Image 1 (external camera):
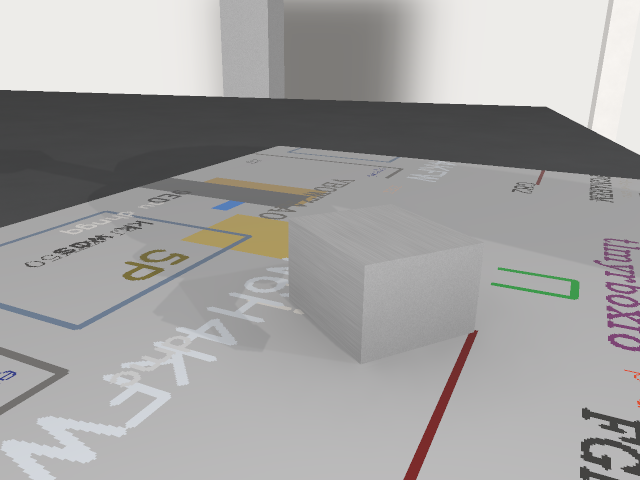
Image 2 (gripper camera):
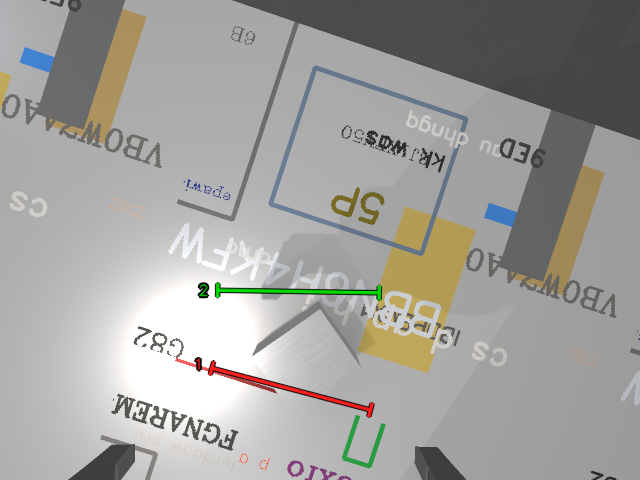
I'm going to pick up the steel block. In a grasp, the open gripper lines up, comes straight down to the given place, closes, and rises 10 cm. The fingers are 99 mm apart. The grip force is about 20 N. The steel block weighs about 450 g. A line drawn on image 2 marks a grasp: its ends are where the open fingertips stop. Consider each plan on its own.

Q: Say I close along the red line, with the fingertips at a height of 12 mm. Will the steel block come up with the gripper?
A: No

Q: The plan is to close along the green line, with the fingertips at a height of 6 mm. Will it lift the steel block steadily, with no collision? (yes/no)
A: no
